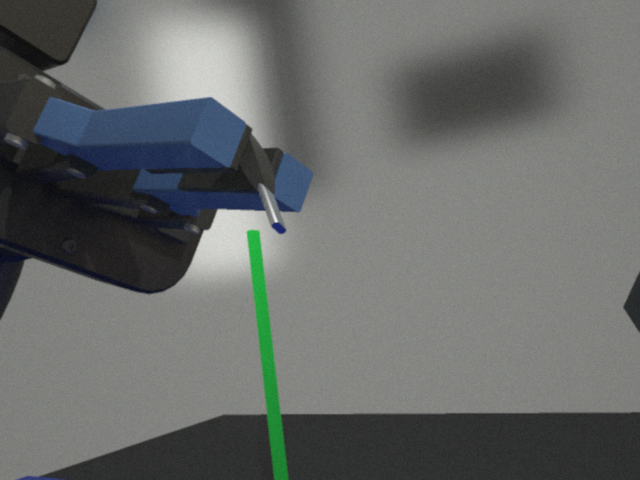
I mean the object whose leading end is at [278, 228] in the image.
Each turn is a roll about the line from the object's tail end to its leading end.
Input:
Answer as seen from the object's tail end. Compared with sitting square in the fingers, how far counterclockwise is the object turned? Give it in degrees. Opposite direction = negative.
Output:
+10
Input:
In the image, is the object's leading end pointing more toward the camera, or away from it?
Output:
Toward
